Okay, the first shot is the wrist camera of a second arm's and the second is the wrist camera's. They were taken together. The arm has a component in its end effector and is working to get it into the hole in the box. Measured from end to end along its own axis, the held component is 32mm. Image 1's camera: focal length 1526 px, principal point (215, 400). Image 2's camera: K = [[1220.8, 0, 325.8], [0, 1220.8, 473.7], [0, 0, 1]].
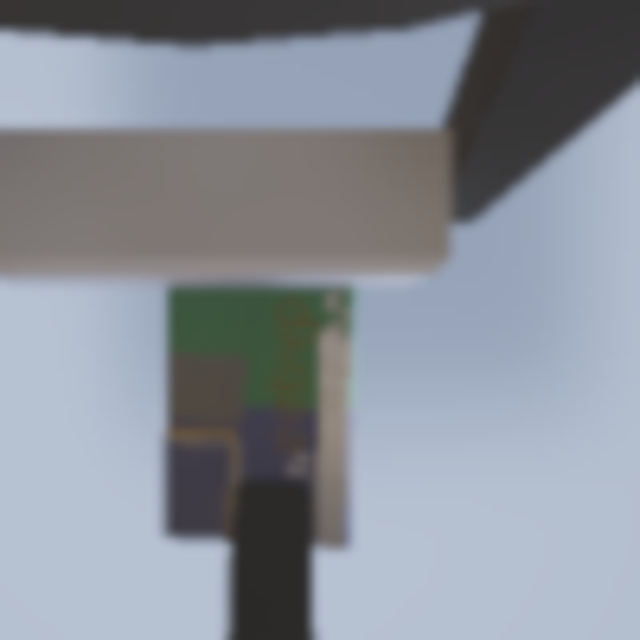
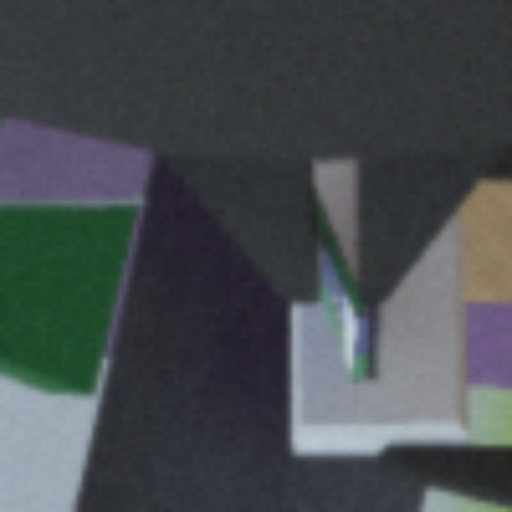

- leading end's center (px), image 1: (260, 286)
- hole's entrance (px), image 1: (247, 281)
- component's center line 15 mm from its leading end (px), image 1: (258, 407)
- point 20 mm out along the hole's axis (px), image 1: (247, 447)
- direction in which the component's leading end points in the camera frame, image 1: [0.02, -1.00, -0.03]
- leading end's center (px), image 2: (333, 316)
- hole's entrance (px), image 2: (367, 306)
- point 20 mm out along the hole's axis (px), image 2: (368, 265)
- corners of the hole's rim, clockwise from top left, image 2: (357, 236), (374, 235), (377, 378), (359, 378)
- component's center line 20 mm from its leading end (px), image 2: (332, 273)
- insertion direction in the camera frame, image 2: [0.02, 0.18, 0.98]
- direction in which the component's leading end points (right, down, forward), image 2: [0.02, 0.20, 0.98]
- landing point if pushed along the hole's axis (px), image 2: (333, 317)
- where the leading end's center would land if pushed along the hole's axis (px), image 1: (260, 283)
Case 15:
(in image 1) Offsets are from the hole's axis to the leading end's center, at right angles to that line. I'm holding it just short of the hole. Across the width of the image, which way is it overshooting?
To the right.
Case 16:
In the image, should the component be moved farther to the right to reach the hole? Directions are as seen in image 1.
No
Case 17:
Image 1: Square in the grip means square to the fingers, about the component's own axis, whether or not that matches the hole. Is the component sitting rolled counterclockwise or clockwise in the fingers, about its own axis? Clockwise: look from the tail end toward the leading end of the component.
counterclockwise
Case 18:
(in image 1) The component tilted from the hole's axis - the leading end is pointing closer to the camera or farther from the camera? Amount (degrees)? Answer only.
0°
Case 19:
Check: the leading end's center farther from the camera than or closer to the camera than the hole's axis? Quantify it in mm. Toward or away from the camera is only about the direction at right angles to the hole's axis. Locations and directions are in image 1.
5.7 mm farther
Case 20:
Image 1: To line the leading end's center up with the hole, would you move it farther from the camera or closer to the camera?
closer
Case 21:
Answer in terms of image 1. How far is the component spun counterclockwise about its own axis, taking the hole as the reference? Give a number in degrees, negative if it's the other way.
20
